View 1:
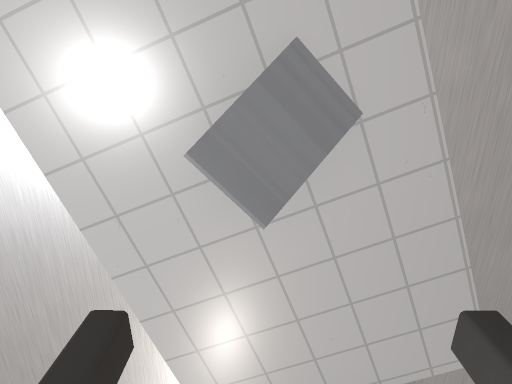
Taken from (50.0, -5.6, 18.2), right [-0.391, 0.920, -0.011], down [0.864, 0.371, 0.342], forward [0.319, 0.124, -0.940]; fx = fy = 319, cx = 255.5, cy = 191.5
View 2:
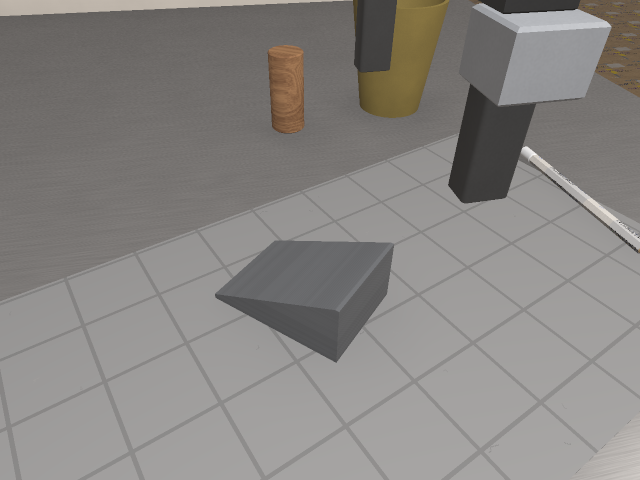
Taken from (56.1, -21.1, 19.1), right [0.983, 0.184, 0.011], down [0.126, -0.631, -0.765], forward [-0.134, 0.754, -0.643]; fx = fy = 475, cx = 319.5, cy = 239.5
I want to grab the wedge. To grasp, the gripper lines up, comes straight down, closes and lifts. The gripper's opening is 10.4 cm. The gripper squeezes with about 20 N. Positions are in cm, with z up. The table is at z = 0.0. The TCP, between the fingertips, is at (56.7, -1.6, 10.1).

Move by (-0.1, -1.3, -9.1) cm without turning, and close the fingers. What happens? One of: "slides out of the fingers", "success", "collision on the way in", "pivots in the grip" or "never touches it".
slides out of the fingers
